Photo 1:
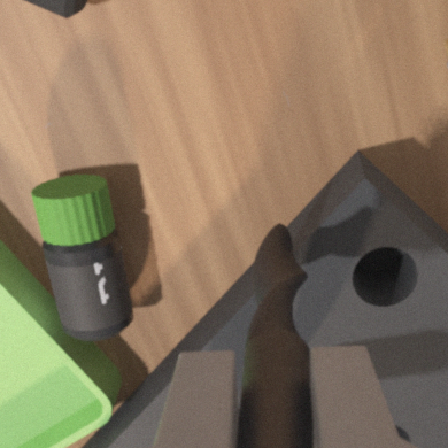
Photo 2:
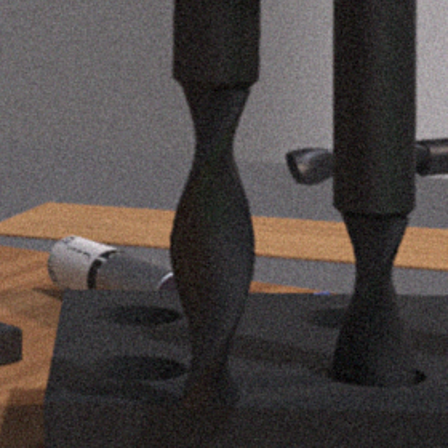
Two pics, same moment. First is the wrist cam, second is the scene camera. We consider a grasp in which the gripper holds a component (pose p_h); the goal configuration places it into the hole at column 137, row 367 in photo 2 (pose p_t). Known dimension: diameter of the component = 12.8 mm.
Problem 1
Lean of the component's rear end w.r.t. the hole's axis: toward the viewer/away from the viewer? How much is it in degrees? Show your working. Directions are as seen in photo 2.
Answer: If it were straight, the component would be seen about 74° from end-on
It's seen about 75° from end-on
Its rear end leans 75 - 74 = 1° away from the viewer, so its leading end points toward the viewer
So: away, 1°
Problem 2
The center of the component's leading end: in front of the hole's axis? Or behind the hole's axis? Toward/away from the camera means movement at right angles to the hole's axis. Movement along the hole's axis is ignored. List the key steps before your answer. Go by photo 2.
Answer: Photo 2: leading end at [209, 402], hole at [137, 367]
Photo 1: leading end at [281, 247], hole at [384, 277]
Let g be the gap along the axis, d the offset away from photo 2's camera, and s the offset to the right in photo 2
s ≈ 11.1 mm
In photo 2 it looks -4.9 mm out along the axis: 0.97 g + 0.26 d = -4.9
In photo 1 it looks -13.3 mm out along the axis: 0.44 g + 0.77 d + 0.47 s = -13.3
Solving: g = 1.6 mm, d = -25.0 mm
So: in front
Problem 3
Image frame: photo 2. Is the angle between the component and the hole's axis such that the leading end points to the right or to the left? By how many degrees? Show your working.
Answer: Leading end at [209, 402]
50 mm back along its center line: [215, 77]
If it were straight, that would be at [207, 78]
The difference has a component of 8.6 px to the right
At about 6.82 px/mm, that's 8.6 / 6.82 = 1.3 mm
Its rear end leans asin(1.3 / 50) = 1° that way, so its leading end points to the left
So: left, 1°
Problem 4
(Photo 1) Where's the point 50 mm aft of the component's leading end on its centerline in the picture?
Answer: [277, 358]
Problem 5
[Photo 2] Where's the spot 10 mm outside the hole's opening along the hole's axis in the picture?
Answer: [137, 309]
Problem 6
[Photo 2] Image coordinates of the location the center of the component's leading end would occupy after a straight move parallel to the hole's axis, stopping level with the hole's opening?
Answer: [209, 413]
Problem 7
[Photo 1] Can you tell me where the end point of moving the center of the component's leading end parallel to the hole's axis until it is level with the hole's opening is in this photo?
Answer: [281, 244]
